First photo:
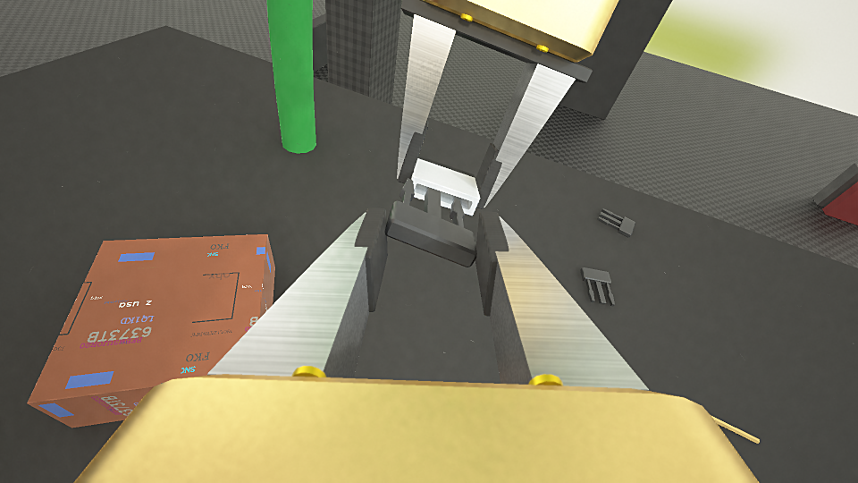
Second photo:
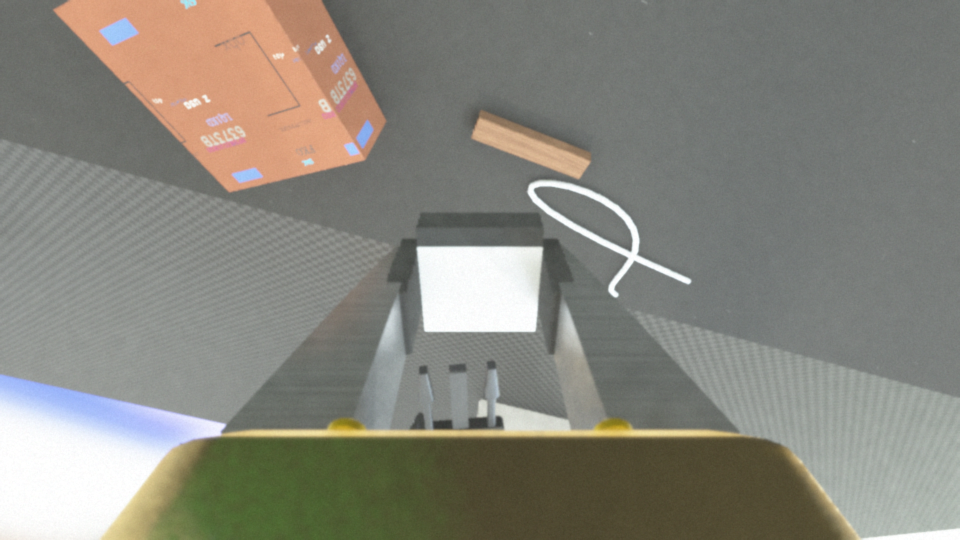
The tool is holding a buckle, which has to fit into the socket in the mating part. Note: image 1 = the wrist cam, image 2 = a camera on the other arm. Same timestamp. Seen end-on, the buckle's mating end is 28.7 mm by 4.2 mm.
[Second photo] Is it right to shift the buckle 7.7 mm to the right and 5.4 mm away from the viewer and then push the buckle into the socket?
Not yet. Roll the buckle 5° anticlockwise, as seen from its tail end. Then make that move, and guide it straight in.

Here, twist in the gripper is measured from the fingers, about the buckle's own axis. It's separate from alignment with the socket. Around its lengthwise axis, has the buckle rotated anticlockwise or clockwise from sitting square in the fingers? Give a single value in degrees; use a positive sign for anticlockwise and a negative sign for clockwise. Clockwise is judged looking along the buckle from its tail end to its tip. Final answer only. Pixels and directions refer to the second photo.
-23

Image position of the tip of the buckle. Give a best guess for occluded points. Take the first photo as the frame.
(432, 193)

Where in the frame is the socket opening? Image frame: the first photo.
(443, 196)

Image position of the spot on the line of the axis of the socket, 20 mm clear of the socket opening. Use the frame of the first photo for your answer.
(444, 214)

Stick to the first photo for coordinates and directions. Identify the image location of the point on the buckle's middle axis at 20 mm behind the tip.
(432, 212)

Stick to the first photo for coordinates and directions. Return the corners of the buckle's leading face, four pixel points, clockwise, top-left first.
(407, 178), (460, 200), (456, 208), (404, 186)

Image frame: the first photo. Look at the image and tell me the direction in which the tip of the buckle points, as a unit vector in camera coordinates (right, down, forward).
[0.01, -0.49, 0.87]

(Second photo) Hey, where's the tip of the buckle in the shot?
(457, 367)

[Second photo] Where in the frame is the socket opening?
(479, 321)

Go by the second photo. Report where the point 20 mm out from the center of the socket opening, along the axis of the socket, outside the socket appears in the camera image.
(479, 365)

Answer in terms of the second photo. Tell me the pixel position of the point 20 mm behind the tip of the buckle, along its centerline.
(459, 407)

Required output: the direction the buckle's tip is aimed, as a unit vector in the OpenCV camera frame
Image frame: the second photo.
[-0.01, -0.85, -0.53]

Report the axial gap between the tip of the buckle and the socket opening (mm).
15.2

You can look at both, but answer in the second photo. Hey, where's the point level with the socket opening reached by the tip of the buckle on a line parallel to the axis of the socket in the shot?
(456, 332)

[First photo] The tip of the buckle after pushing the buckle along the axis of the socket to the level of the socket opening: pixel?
(432, 181)
